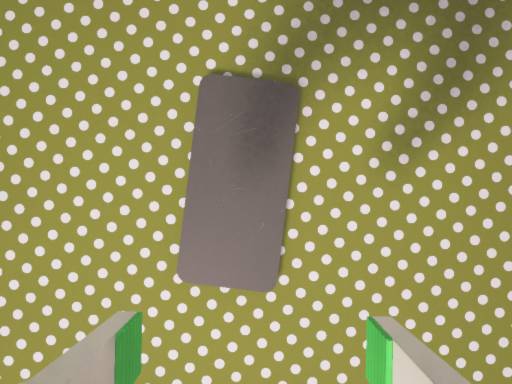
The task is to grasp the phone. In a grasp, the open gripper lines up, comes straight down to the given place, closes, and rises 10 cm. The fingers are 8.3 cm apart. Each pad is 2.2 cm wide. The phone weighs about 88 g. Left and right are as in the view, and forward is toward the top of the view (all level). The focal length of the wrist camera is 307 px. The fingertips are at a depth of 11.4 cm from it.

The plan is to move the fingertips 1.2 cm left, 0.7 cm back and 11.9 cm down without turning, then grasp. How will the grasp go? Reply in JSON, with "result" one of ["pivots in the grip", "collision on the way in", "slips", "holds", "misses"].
{"result": "collision on the way in"}

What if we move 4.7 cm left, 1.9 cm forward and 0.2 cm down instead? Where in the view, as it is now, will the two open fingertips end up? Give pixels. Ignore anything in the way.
(21, 289) and (240, 294)

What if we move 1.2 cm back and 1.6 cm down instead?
(156, 352) and (352, 356)

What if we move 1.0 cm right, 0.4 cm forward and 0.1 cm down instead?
(169, 330) and (391, 335)

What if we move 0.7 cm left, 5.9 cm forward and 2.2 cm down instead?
(146, 184) and (333, 188)

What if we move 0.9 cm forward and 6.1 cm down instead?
(182, 274) and (327, 277)

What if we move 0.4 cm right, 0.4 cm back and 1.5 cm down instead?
(165, 334) and (362, 338)

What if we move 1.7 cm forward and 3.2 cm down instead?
(167, 272) and (342, 276)
